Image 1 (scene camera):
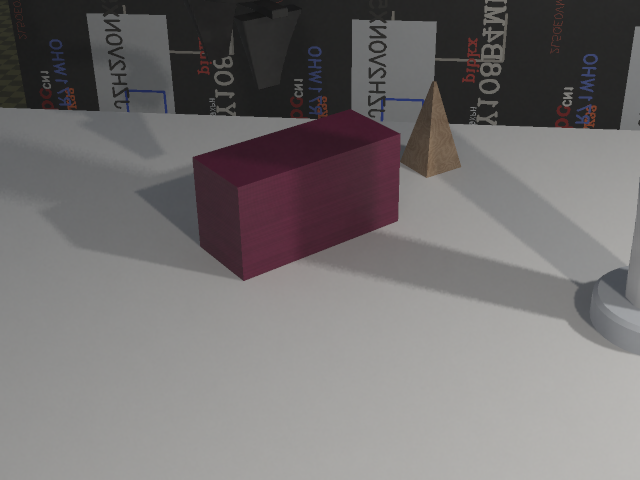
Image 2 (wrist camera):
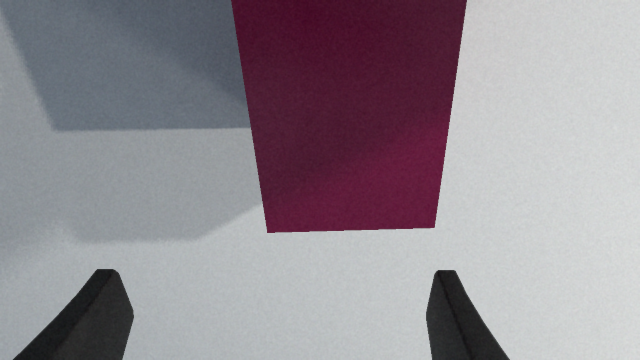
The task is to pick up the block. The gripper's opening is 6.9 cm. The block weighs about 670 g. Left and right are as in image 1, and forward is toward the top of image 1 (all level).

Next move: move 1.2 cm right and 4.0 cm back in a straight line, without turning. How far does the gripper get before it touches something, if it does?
All the way
